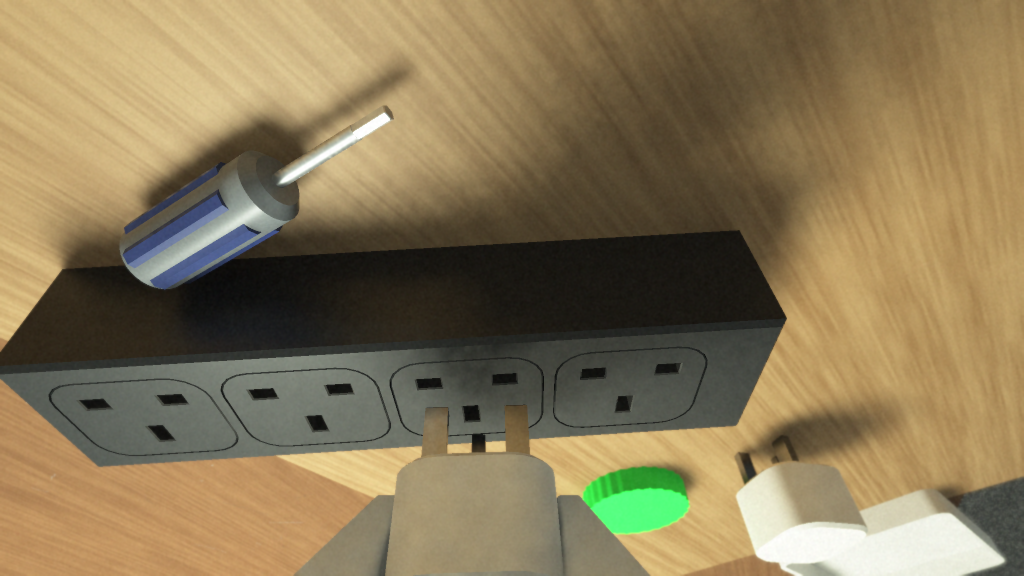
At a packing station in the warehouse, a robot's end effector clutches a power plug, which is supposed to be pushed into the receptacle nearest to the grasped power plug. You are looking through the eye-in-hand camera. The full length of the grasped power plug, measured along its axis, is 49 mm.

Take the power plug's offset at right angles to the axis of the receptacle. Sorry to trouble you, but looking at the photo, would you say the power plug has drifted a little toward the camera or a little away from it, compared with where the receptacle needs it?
away
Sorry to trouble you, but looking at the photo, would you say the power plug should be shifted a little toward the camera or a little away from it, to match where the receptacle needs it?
toward
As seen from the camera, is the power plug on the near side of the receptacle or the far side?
far
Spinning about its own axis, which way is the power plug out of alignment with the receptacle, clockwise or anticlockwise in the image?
It's out clockwise.
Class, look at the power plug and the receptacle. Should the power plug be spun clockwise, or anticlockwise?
anticlockwise
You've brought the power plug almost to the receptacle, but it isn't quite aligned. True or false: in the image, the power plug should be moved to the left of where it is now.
True
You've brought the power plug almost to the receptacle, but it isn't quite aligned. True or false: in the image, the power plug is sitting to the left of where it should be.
False
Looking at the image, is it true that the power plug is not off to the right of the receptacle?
No
